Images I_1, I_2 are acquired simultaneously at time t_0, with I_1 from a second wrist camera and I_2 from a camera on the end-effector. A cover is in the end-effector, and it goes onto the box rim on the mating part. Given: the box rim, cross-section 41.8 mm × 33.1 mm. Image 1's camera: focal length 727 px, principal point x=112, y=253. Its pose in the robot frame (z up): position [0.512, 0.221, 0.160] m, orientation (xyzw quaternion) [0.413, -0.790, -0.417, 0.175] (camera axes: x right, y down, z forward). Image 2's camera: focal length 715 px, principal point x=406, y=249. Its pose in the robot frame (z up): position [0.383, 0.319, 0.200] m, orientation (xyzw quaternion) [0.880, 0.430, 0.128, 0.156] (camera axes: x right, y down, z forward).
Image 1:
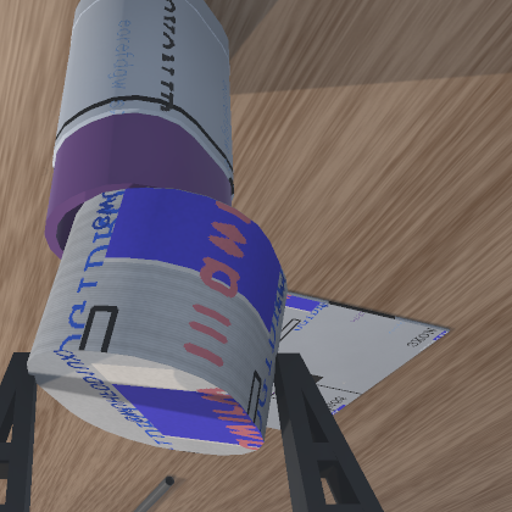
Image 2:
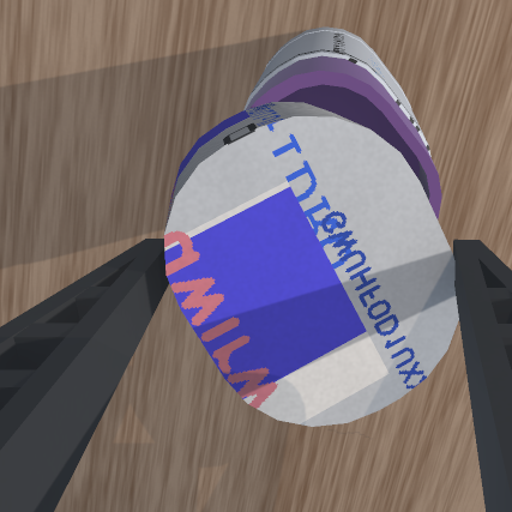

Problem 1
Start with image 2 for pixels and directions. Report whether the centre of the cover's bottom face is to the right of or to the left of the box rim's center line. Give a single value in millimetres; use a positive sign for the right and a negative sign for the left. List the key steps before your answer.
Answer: Leading end at x=295, y=230, box rim at x=338, y=181
Gap along the axis ≈ 6.6 mm
Pushed straight on, it lands at x=297, y=218
Its miss has a component of 38.5 px to the left
Scale that way ≈ 5.3 px/mm
Offset = 38.5 / 5.3 = 7.3 mm
=> -7.3
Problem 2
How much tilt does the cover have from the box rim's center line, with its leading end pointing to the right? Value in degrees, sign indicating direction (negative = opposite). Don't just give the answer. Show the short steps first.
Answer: Leading end at x=295, y=230
30 mm back along its center line: x=321, y=278
If it were straight, that would be at x=284, y=305
The difference has a component of 35.1 px to the right
At about 6.99 px/mm, that's 35.1 / 6.99 = 5.0 mm
Its rear end leans asin(5.0 / 30) = 10° that way, so its leading end points to the left
=> -10
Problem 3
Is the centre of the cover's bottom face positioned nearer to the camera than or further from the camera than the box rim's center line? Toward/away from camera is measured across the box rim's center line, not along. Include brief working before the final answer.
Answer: Image 2: leading end at x=295, y=230, box rim at x=338, y=181
Image 1: leading end at x=182, y=258, box rim at x=140, y=250
Let g be the gap along the axis, d the offset away from image 2's camera, and s the offset to the right in image 2
s ≈ -7.3 mm
In image 2 it looks 8.9 mm out along the axis: 0.3 g + 0.95 d + 0.09 s = 8.9
In image 1 it looks 1.1 mm out along the axis: 0.8 g - 0.59 d - 0.07 s = 1.1
Solving: g = 6.6 mm, d = 8.0 mm
=> Further
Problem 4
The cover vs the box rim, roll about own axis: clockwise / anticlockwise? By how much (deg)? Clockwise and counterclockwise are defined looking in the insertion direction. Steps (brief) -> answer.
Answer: Across its leading end, its midline runs from x=201, y=279 to x=385, y=183
Matched to the box rim, that would run from x=216, y=298 to x=373, y=163
So it's rolled about 13° clockwise
=> 13° clockwise
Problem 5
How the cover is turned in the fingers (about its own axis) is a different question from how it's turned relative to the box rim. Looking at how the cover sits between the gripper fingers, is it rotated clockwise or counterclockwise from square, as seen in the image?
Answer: Counterclockwise
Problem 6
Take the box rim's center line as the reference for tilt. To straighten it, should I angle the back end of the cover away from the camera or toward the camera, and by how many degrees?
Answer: Away from the camera, 8 degrees
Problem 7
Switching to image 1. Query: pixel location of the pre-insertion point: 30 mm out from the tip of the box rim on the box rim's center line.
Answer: x=133, y=381
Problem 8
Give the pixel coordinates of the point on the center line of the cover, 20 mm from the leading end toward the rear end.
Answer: x=159, y=352
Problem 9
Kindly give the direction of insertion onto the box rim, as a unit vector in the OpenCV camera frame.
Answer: [0.07, -0.80, 0.59]
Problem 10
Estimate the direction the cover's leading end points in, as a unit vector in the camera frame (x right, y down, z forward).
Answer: [0.25, -0.85, 0.47]
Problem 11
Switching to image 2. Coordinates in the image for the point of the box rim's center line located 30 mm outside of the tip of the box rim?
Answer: x=339, y=241
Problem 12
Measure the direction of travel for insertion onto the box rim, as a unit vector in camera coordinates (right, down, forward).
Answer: [-0.09, -0.39, 0.92]
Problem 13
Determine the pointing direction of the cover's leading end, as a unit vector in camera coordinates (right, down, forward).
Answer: [-0.27, -0.26, 0.93]
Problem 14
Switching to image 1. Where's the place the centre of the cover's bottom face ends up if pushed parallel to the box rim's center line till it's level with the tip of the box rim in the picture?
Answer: x=182, y=231
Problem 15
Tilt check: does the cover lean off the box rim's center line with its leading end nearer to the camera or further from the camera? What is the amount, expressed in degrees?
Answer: 7° nearer
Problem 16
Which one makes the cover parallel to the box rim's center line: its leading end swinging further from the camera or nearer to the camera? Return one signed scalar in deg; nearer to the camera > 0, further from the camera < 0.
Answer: -7
